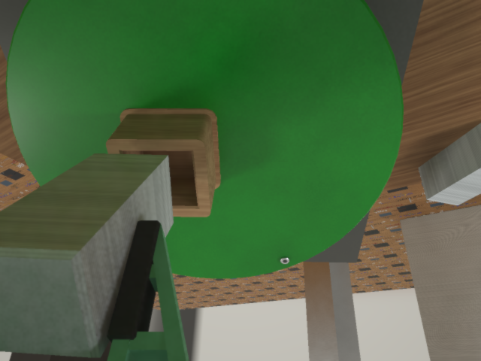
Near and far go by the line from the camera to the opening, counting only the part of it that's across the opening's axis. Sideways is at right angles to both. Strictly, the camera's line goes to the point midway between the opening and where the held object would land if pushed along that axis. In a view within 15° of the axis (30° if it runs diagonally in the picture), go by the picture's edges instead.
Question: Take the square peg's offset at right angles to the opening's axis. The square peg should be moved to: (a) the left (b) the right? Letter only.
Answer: b

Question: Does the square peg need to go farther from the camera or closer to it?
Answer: Farther from the camera, by 1 mm.

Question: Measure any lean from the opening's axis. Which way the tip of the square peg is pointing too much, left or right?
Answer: It points too much to the right.

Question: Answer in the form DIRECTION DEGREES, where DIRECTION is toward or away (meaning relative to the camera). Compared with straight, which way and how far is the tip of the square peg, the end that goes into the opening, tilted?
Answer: away 11.3

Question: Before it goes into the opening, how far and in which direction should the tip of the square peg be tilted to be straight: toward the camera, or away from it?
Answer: 11.3° toward the camera

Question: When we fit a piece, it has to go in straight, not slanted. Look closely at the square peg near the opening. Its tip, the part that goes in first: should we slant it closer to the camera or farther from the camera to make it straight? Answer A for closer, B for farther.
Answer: A
